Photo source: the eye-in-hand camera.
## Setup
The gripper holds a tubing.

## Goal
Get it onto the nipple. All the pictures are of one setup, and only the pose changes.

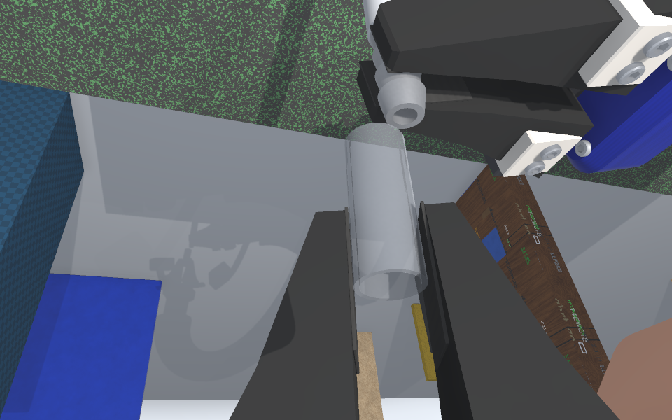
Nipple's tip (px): [405, 116]

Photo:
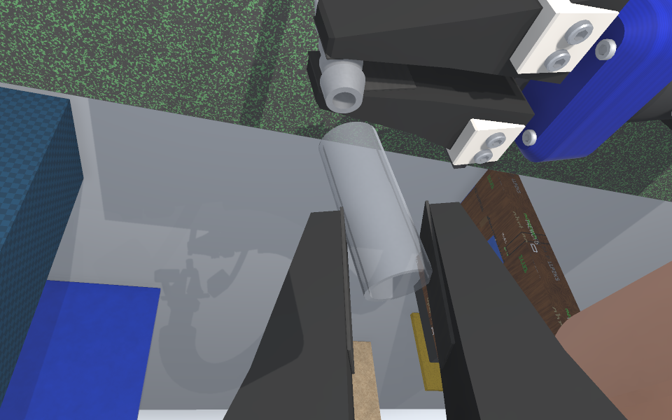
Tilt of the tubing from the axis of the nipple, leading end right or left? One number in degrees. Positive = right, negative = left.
-12
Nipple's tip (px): [344, 100]

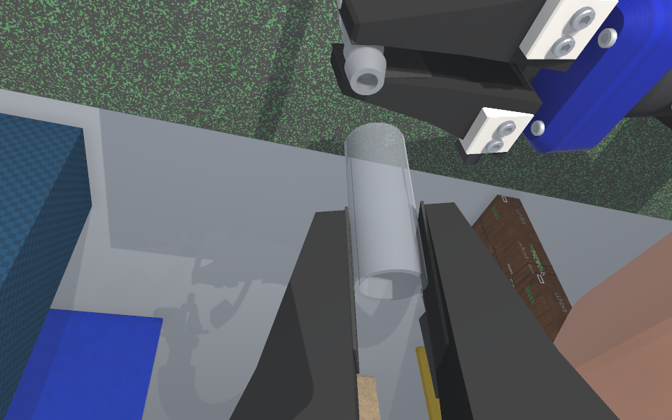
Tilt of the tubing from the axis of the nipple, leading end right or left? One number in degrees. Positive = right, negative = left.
0
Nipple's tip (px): [367, 82]

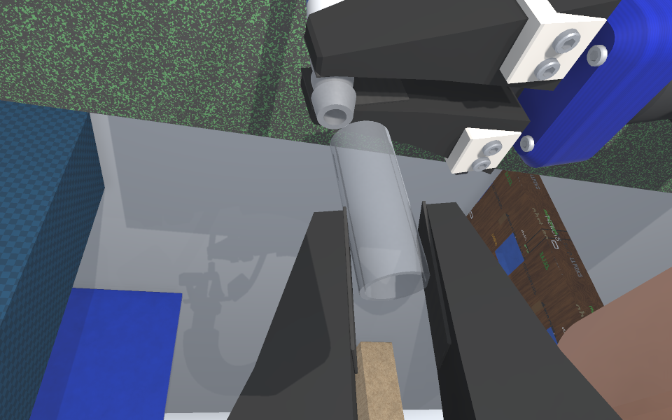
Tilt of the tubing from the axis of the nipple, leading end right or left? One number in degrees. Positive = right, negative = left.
-6
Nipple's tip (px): [335, 117]

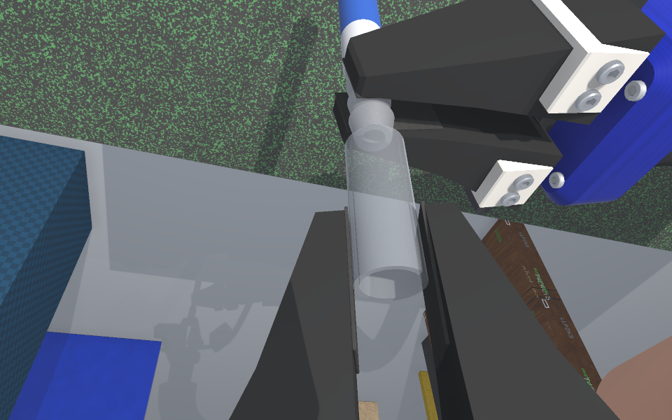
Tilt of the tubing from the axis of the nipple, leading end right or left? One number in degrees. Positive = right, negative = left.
0
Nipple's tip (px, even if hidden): [373, 138]

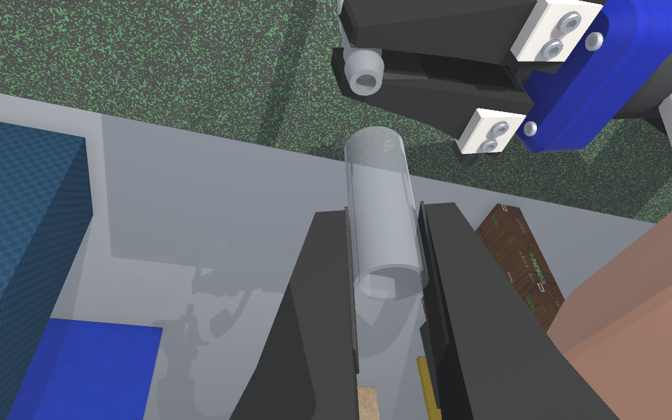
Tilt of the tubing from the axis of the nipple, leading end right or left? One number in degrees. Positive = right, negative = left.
0
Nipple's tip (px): [365, 82]

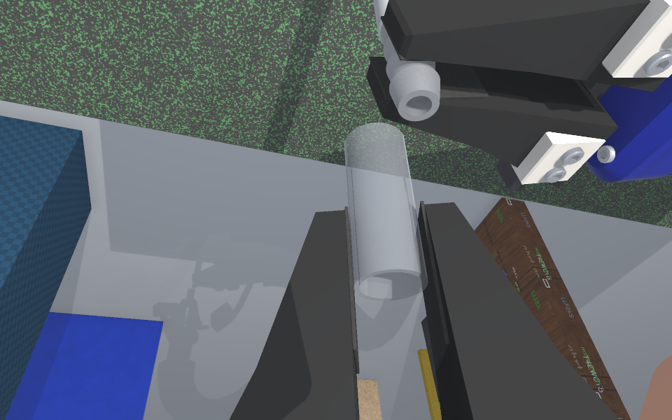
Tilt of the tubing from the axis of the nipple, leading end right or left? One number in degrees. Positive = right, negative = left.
0
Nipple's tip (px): [418, 106]

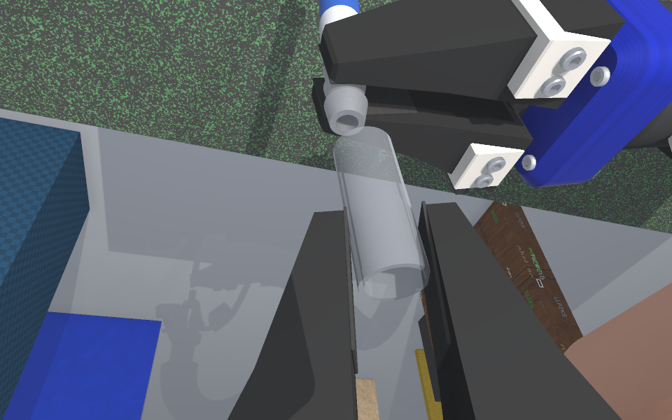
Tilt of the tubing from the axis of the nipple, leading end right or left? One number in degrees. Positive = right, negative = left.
-6
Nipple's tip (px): [347, 123]
